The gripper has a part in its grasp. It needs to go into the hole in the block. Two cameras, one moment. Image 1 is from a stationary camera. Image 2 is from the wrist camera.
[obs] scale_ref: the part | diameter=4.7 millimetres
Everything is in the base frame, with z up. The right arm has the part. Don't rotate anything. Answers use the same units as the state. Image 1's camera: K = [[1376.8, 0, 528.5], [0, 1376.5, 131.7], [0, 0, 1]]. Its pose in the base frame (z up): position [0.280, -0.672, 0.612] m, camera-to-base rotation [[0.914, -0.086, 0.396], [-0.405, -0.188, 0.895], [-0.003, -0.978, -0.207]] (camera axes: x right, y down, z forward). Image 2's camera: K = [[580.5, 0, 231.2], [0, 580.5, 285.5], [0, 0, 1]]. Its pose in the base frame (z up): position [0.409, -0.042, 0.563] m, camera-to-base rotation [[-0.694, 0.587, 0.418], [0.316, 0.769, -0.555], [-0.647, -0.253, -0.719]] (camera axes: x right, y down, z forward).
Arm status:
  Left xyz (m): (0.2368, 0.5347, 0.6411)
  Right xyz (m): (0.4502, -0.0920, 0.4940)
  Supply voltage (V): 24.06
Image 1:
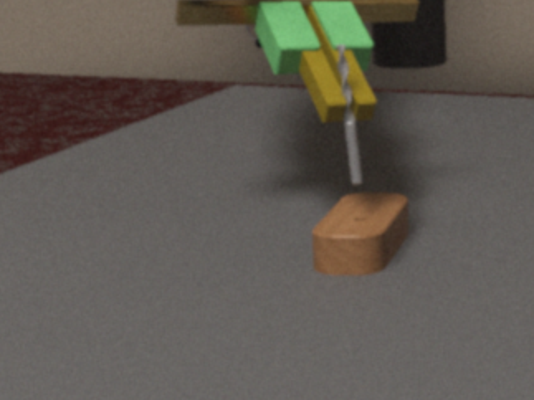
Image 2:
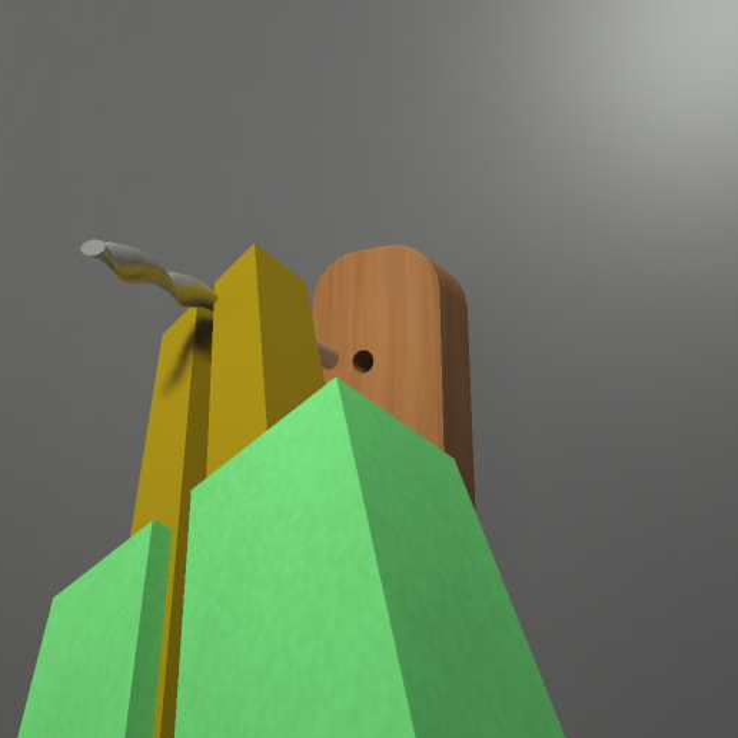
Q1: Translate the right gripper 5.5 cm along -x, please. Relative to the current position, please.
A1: (-0.0550, 0.0000, 0.0000)
